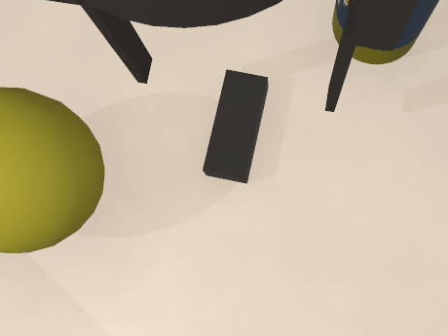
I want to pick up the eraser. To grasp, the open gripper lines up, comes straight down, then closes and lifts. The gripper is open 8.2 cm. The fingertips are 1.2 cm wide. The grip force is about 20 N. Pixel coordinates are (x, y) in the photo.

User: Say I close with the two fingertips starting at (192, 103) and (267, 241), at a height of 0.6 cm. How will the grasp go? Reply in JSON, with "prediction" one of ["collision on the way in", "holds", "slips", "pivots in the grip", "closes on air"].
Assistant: {"prediction": "slips"}
